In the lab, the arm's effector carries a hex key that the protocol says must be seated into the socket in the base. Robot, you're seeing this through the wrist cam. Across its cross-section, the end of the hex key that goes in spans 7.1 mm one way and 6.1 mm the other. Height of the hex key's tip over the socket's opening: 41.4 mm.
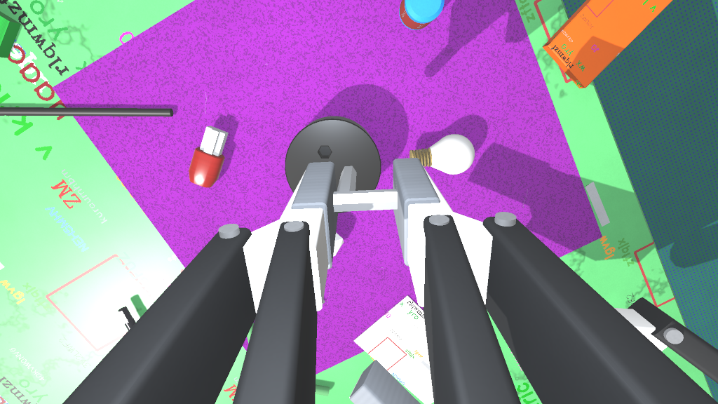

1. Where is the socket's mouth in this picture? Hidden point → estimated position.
(324, 152)

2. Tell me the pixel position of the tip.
(349, 172)

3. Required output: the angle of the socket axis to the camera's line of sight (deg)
9°

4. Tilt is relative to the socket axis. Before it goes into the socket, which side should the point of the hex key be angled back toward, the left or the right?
It should be angled back toward the left.

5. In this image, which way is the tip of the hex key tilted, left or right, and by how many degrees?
Right, 2 degrees

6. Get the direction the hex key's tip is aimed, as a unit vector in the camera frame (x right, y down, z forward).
[0.00, -0.27, 0.96]

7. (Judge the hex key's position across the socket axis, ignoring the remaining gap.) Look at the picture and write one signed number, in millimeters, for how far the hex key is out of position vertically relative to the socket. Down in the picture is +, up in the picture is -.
+3.6 mm

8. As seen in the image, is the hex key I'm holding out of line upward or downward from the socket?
downward

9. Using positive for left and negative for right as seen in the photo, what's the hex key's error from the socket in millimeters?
-13.3 mm

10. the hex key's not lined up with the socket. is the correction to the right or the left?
to the left

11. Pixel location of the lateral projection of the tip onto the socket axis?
(320, 164)

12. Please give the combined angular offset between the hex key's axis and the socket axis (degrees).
2°
